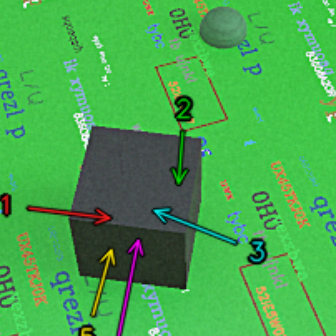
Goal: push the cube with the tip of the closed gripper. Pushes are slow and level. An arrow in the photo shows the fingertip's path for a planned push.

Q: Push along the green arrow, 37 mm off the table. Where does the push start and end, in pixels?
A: From (182, 131) to (178, 182)

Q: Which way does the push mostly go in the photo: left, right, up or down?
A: down

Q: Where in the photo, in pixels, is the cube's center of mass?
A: (139, 208)

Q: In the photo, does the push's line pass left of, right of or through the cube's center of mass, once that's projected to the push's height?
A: Right of it

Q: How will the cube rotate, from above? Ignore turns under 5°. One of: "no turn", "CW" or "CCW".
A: CW
